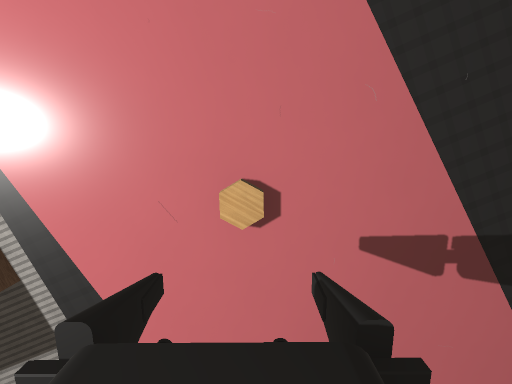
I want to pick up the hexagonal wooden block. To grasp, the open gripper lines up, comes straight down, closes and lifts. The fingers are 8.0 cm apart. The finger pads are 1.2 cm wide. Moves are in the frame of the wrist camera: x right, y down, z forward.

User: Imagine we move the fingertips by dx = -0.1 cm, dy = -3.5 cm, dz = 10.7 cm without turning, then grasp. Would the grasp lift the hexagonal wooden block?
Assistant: Yes
